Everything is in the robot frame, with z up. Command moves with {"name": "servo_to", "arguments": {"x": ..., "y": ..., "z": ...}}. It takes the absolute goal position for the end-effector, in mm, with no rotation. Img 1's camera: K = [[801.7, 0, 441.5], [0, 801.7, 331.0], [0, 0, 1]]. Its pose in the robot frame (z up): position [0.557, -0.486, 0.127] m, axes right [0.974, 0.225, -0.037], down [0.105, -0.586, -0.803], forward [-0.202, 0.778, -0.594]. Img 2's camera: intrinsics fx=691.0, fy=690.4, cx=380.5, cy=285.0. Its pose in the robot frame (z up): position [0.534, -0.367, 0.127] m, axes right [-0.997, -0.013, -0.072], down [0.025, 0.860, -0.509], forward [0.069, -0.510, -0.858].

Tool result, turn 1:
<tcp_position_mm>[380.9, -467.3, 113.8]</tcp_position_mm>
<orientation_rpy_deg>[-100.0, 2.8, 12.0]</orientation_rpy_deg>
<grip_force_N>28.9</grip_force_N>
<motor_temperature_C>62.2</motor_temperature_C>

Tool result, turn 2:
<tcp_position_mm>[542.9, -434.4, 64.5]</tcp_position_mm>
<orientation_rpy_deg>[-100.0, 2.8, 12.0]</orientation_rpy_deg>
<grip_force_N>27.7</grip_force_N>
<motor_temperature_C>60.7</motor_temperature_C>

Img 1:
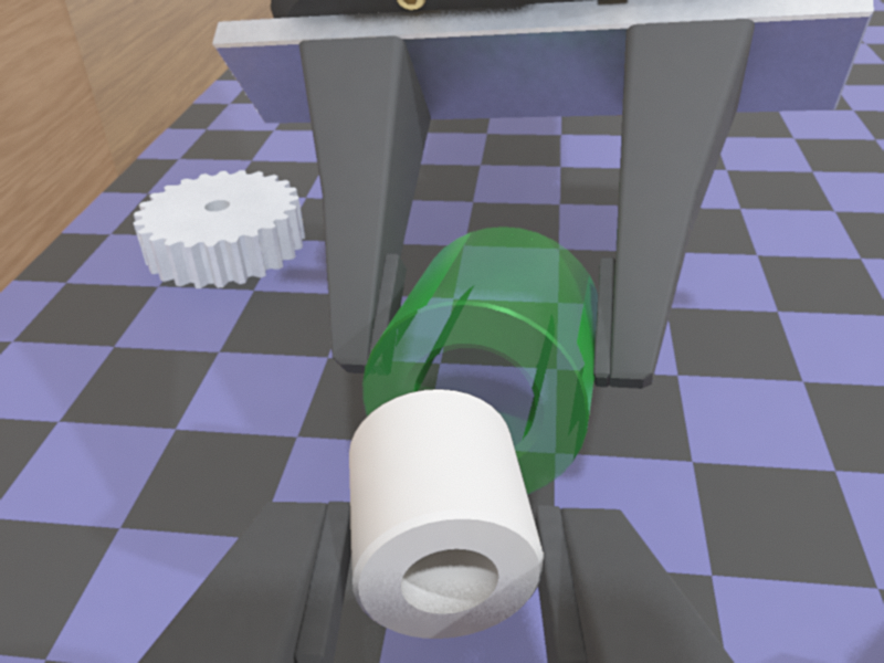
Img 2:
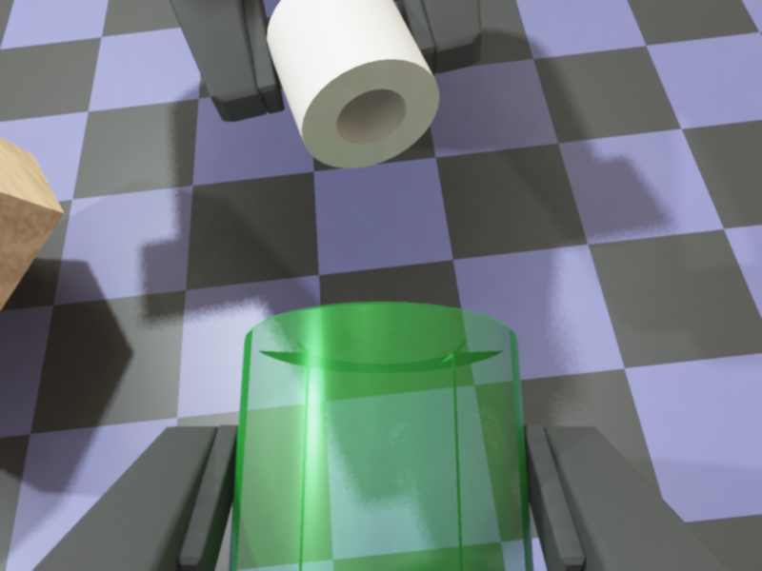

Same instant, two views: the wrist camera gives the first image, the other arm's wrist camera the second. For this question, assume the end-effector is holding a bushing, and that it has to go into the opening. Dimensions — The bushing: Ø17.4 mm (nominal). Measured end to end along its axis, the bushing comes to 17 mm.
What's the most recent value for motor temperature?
60.7 C
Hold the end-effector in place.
{"name": "servo_to", "arguments": {"x": 542.9, "y": -434.4, "z": 64.5}}
